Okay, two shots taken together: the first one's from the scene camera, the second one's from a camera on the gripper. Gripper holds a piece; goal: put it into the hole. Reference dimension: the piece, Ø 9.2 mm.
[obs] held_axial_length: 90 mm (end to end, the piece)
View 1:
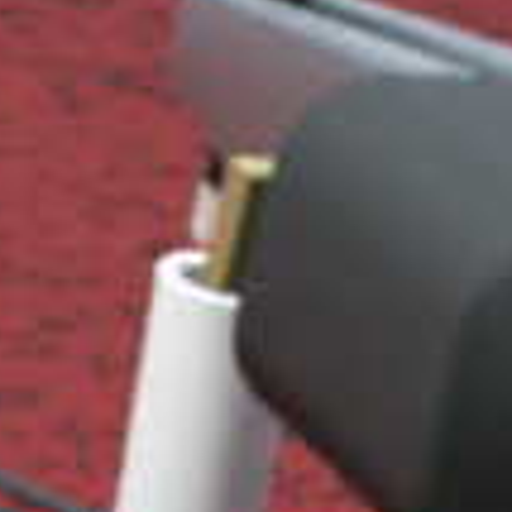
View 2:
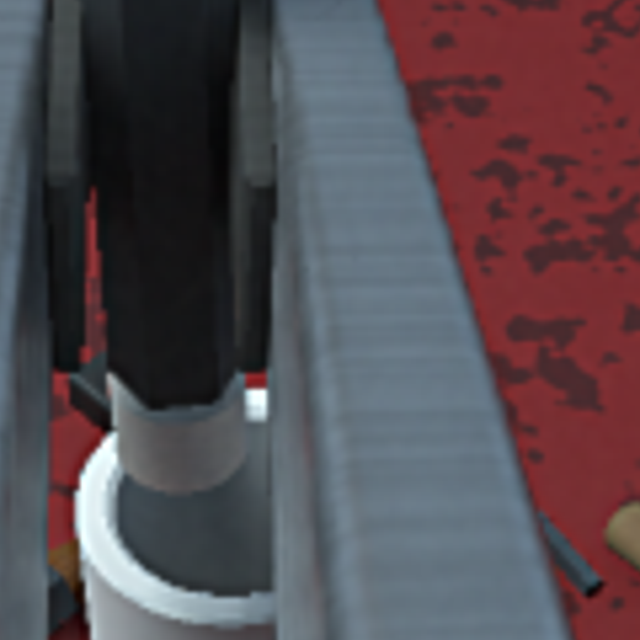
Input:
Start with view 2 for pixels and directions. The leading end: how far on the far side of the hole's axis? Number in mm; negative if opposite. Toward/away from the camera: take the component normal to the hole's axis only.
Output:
-0.4
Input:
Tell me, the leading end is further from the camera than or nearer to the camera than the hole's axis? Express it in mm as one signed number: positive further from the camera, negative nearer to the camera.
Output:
-0.4
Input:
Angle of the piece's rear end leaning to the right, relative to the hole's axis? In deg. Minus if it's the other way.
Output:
0
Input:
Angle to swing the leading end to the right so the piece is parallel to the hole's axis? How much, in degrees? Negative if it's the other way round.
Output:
0
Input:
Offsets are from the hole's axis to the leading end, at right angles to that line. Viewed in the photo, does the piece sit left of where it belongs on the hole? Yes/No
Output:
Yes
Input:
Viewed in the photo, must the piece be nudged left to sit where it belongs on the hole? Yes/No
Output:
No
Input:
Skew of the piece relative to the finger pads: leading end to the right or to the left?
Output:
Right
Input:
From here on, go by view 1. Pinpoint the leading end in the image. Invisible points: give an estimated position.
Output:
(221, 242)
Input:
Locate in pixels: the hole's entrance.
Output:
(232, 277)
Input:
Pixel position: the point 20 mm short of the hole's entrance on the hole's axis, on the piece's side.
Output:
(255, 153)
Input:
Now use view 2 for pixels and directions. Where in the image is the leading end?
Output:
(182, 452)
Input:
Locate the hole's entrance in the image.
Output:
(232, 498)
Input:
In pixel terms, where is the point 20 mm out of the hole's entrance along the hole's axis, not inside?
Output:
(224, 303)
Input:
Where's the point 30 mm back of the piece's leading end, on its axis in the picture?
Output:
(163, 125)
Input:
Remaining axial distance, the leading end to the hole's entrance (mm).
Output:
5.9 mm
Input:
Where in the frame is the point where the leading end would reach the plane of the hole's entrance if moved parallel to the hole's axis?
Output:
(185, 505)
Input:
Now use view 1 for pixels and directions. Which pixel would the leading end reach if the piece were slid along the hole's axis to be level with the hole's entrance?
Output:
(214, 279)
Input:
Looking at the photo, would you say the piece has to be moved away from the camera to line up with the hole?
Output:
Yes
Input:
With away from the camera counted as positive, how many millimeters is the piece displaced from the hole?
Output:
-2.1 mm
